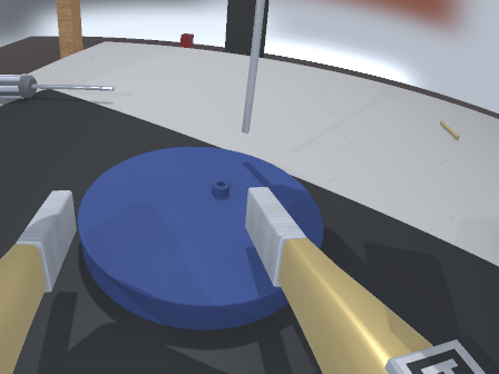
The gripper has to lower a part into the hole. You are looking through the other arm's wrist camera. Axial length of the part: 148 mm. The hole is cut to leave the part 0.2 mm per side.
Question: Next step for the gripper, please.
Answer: Swing the part's rear end 6° to the near side, pivoting on its tip. Twist it 8° counterclockwise, as seen from its rear end. Shift the part 9.0 mm left and 36.0 mm to the near side. Then push it straight in.

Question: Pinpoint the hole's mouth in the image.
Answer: x=221, y=183

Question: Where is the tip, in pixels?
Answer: x=245, y=132

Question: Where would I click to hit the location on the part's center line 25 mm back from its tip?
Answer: x=251, y=87

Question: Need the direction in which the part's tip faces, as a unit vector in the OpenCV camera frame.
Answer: [-0.06, 0.87, 0.49]

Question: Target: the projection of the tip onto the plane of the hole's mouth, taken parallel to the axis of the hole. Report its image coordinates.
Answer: x=243, y=149

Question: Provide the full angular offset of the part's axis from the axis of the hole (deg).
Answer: 6
